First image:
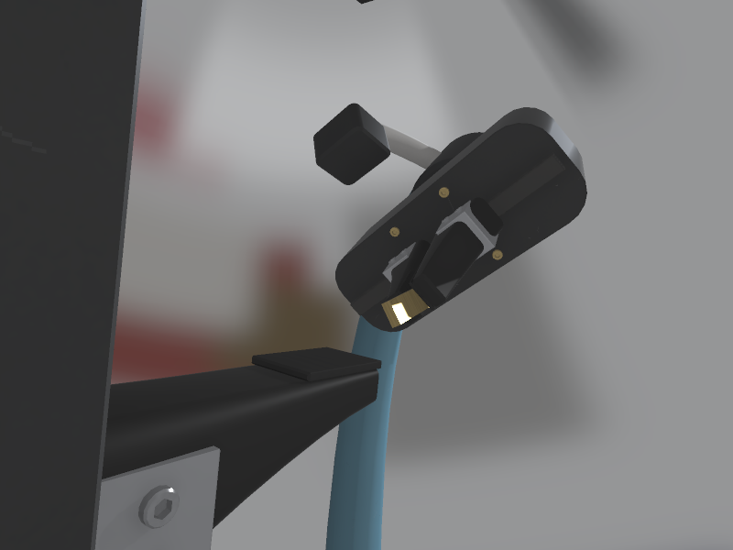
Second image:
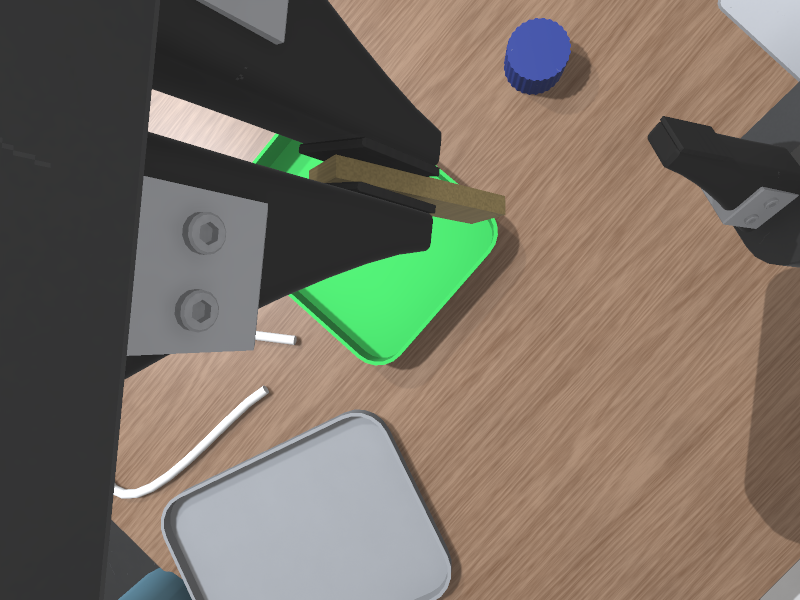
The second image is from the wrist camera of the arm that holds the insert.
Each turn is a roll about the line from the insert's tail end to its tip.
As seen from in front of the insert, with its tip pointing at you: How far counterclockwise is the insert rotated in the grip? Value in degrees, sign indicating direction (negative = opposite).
-9
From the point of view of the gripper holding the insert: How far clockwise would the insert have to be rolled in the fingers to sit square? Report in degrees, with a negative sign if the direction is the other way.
9
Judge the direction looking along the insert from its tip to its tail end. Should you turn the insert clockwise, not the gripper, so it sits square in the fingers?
no
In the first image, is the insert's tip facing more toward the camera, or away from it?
toward
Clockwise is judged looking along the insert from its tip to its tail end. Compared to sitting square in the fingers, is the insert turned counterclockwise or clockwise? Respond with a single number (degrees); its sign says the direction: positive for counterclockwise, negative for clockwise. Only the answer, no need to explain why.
-9
